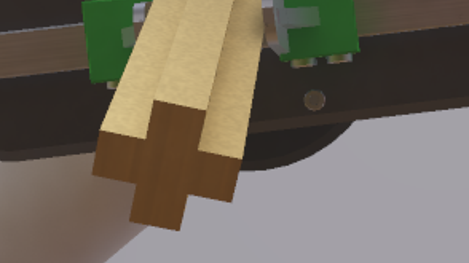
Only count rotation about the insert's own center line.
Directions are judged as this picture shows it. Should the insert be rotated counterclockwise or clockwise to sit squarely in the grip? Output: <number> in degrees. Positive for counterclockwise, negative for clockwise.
20
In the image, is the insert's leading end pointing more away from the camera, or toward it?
toward
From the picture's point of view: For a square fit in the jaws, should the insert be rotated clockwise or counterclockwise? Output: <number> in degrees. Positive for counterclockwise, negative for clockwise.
20
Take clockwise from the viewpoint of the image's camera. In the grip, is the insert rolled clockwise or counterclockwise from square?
clockwise
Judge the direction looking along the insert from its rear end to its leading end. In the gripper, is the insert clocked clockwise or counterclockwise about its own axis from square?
counterclockwise
